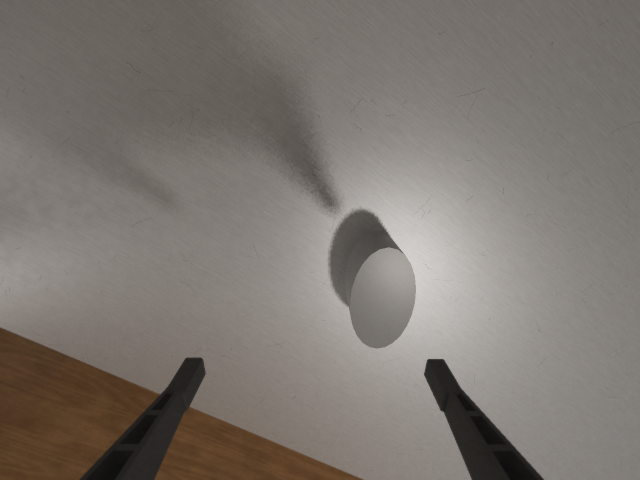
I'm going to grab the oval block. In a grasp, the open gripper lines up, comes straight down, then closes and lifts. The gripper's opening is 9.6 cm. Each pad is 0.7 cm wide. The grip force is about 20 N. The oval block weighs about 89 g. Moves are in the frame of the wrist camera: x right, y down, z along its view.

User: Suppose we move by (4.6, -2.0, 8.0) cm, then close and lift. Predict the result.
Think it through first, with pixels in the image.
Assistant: Open fingertips: (314, 286) and (441, 287)
Their height above the table: 1.8 cm
Way in: clear.
The fingers overlap it by 1.6 cm from their tips.
Width at the pads: 4.4 cm
Once gripped, the pads press on it head-on.
Weight: about 89 g
Center of mass: (377, 289), 0.2 cm horizontally from the middle of where it's gripped
The pads can hold that.
Answer: It's held firmly, and lifts cleanly.

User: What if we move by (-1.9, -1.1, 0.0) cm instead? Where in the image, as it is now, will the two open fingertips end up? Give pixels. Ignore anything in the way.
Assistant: (160, 340) and (381, 342)

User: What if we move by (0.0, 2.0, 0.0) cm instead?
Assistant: (204, 412) and (424, 412)

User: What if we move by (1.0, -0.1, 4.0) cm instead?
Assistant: (252, 330) and (413, 331)

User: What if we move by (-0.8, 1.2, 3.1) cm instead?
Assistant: (215, 358) and (387, 359)

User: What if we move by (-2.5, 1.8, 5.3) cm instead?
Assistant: (203, 352) and (352, 353)

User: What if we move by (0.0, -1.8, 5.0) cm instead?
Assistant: (240, 298) and (392, 299)

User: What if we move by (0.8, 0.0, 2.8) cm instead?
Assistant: (242, 340) and (417, 341)

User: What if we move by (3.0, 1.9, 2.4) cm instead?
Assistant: (283, 379) and (463, 380)
